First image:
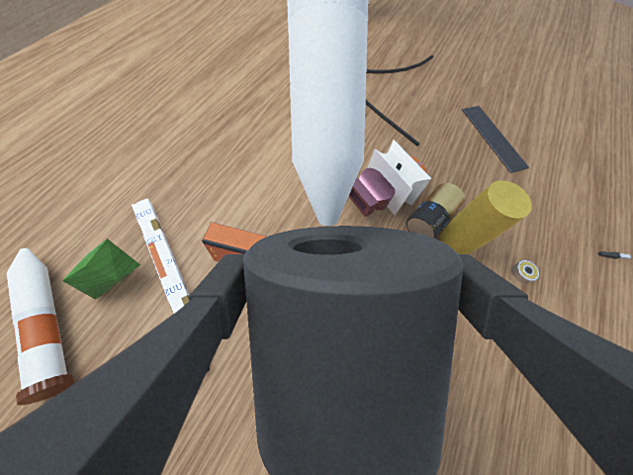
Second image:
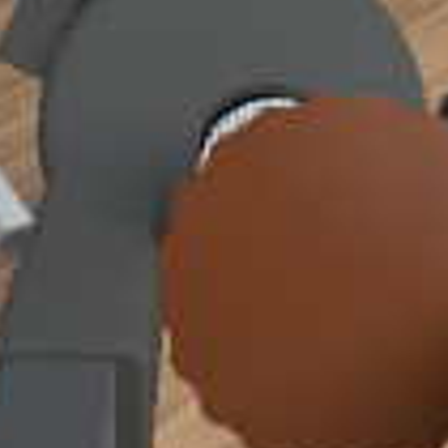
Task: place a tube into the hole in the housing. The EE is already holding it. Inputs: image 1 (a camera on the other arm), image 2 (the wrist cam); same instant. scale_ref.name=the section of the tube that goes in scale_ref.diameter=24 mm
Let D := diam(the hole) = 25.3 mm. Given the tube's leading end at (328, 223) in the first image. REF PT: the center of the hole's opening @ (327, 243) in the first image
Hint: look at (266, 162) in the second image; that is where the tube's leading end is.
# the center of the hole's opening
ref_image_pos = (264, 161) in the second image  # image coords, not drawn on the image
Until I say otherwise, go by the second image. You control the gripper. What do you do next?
It's lined up and straight, so push it straight in.
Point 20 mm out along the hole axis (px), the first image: (327, 187)
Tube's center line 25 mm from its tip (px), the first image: (327, 150)
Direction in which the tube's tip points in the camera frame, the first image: [0.01, 0.97, 0.23]
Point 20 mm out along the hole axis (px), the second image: (270, 170)
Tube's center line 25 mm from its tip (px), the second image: (274, 175)
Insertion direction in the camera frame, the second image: [-0.01, -0.05, 1.00]
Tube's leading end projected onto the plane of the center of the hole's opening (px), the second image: (264, 159)
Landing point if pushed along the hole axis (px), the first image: (328, 243)
